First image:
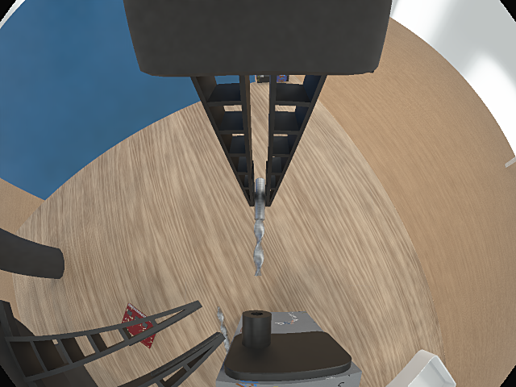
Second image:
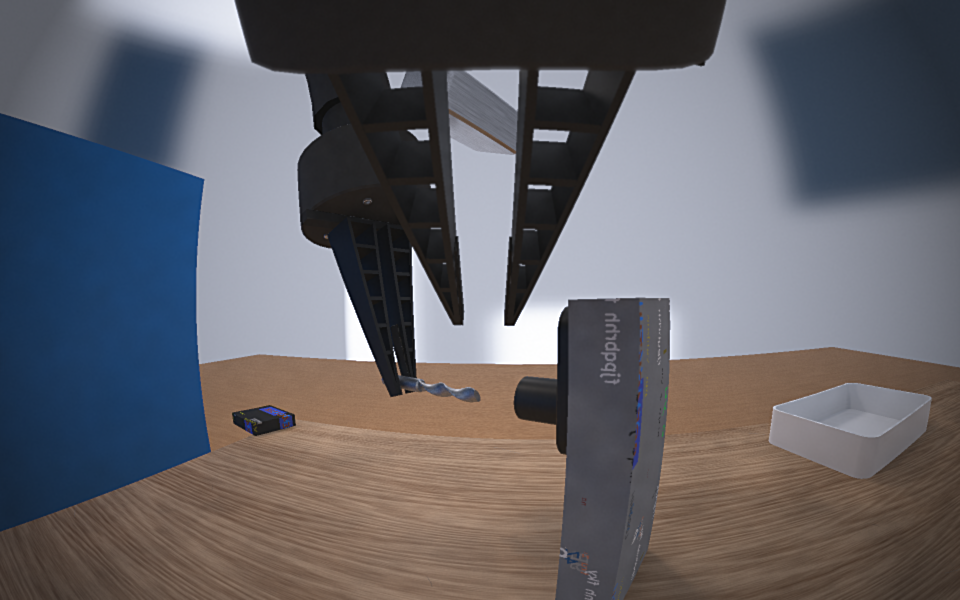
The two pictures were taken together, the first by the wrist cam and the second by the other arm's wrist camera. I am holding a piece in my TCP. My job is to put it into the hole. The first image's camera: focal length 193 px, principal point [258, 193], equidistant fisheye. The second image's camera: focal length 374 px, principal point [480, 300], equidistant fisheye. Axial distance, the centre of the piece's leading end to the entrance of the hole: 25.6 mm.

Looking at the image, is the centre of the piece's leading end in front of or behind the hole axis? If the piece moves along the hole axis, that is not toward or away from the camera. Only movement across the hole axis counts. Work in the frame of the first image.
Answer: Behind

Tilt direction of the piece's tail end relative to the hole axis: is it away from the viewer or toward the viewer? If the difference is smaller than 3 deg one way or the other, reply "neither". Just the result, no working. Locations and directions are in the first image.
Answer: neither
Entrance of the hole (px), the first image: [256, 313]
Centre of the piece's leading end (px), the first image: [258, 275]
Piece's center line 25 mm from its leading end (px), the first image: [259, 237]
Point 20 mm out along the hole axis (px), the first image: [257, 284]
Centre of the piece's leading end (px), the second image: [477, 395]
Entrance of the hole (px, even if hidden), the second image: [525, 397]
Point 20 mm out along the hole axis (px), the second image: [486, 392]
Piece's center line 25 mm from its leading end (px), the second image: [437, 389]
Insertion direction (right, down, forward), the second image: [0.80, -0.02, -0.60]
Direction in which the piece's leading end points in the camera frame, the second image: [0.80, -0.02, -0.60]
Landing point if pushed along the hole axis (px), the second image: [525, 403]
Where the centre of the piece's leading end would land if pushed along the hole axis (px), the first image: [257, 312]

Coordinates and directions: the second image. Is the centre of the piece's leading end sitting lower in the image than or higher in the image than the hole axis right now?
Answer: Lower
